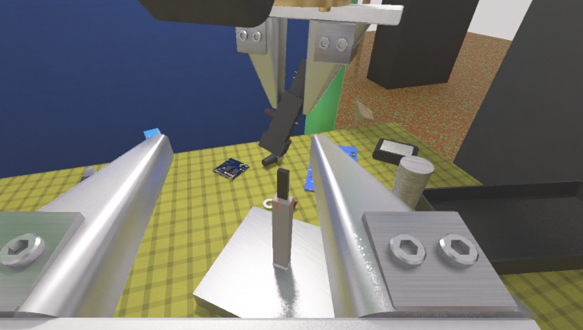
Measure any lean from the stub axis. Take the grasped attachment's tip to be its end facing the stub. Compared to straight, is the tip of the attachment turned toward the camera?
Yes
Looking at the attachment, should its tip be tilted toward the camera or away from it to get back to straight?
away
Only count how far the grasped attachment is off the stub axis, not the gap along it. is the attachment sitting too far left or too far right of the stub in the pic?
too far left
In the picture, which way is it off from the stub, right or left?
left
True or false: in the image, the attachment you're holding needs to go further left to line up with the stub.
False
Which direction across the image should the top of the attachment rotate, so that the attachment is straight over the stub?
Left
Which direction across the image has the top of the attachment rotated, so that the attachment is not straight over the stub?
Right
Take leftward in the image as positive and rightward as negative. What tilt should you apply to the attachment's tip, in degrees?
-22°
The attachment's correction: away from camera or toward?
Toward the camera.
